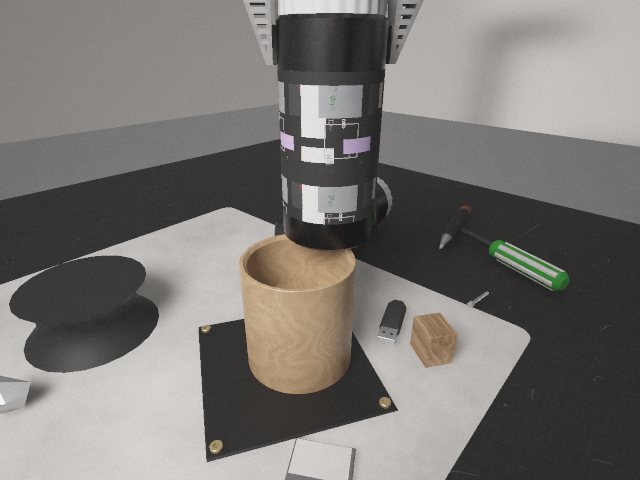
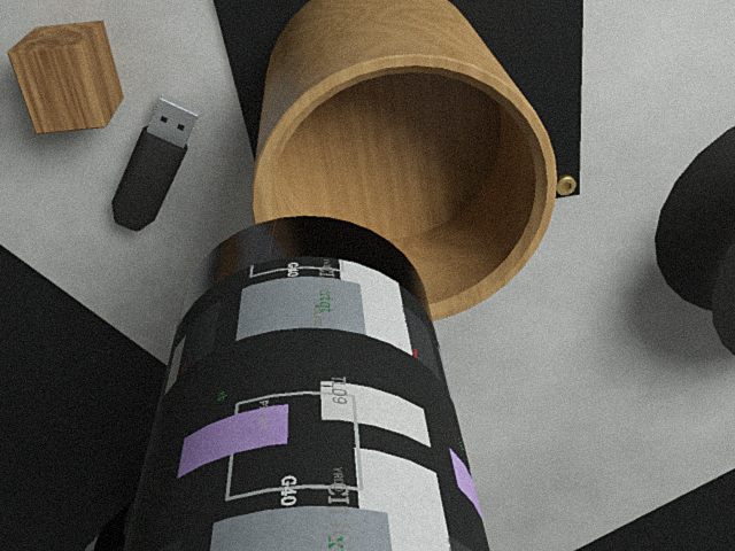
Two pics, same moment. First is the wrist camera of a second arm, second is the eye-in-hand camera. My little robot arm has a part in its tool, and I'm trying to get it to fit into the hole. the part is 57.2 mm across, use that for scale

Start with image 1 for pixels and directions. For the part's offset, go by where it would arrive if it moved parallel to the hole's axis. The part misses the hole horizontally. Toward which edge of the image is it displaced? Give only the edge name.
right
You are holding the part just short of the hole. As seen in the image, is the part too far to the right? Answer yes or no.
Yes
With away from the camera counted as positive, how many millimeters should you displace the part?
-30.2 mm
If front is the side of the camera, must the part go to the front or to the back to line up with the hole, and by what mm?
To the front, 30.2 mm.
